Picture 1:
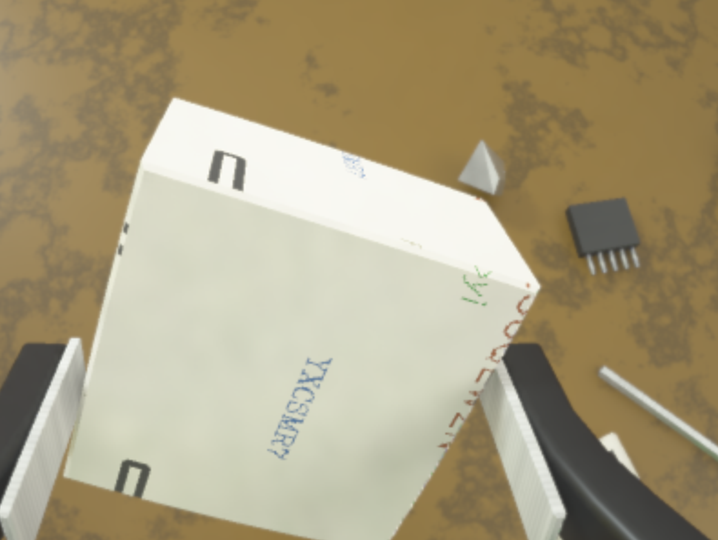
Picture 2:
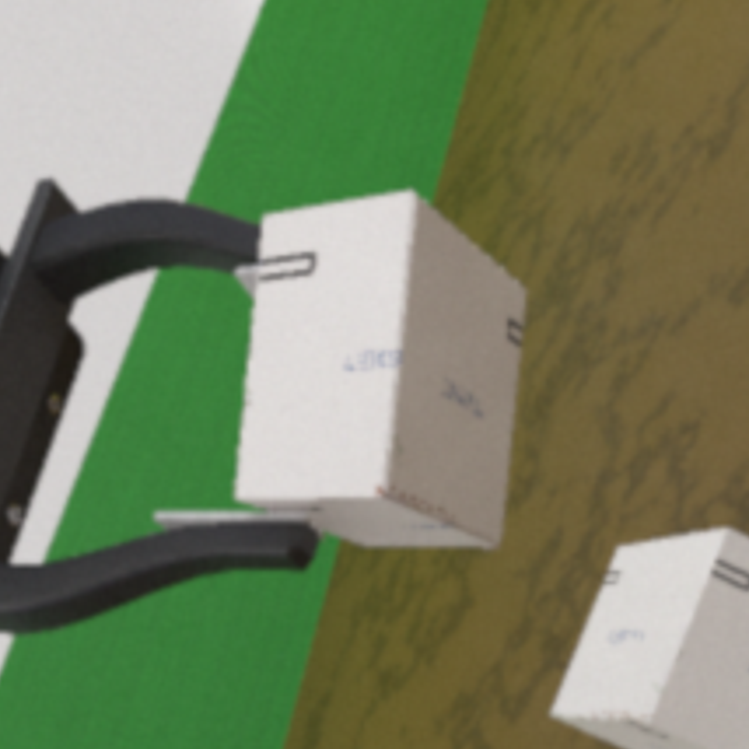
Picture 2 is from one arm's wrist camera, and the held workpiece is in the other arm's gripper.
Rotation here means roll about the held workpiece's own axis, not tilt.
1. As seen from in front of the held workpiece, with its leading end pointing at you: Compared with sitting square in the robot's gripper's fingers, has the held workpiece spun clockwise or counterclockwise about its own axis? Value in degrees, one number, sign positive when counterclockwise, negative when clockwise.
19
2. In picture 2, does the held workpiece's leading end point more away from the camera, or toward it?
toward
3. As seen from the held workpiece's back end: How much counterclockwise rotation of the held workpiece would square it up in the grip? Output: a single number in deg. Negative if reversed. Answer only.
19
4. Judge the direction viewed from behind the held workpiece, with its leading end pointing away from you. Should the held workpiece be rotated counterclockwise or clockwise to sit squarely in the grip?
counterclockwise
